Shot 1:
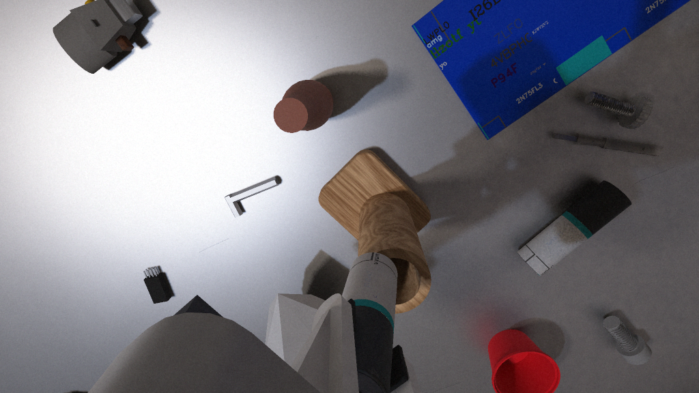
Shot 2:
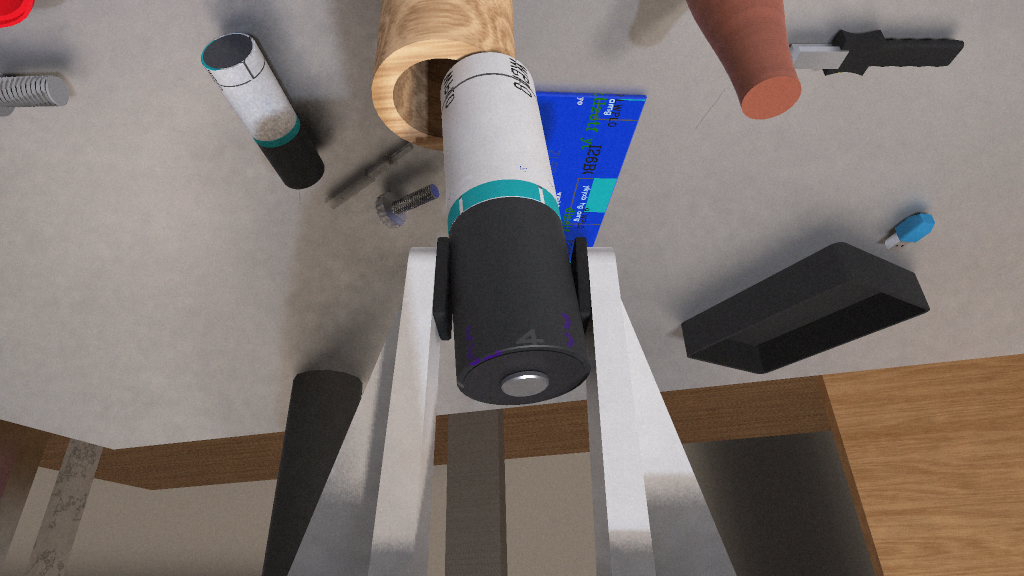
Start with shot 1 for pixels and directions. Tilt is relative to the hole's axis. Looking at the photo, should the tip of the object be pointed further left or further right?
It should be pointed further left.
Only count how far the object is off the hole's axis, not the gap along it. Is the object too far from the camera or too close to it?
Too close to the camera, by 6.0 mm.
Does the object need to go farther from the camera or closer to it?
Farther from the camera, by 6.0 mm.
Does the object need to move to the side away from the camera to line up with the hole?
Yes
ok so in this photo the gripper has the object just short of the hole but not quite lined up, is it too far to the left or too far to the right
too far to the left
